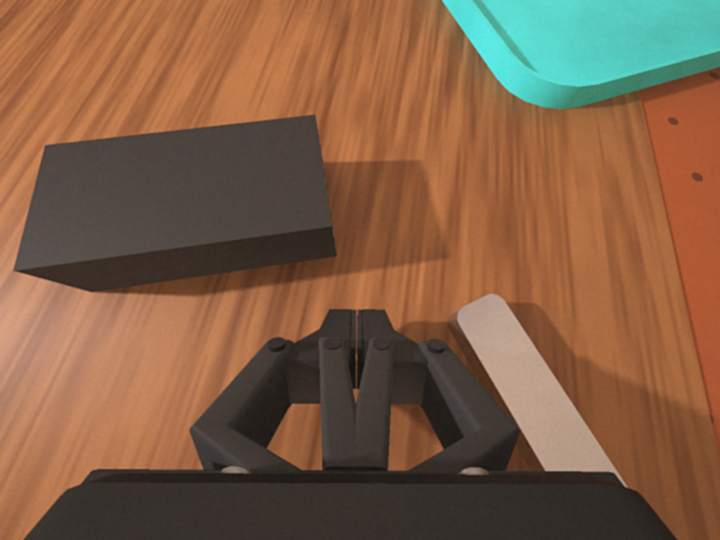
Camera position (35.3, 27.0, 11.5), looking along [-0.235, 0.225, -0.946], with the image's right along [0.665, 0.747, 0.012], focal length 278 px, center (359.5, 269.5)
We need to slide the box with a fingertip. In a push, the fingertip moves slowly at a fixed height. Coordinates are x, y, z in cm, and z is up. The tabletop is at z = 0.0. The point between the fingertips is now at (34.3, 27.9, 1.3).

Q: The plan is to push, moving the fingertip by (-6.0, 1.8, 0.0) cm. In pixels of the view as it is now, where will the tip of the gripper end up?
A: (294, 193)

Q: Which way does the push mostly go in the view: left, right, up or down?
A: up

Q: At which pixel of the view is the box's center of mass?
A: (201, 204)

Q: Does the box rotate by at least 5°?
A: Yes.

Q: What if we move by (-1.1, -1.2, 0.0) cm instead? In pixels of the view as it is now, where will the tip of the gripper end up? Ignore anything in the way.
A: (312, 326)

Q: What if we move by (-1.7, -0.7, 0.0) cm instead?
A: (312, 306)

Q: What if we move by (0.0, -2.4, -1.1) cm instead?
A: (309, 374)
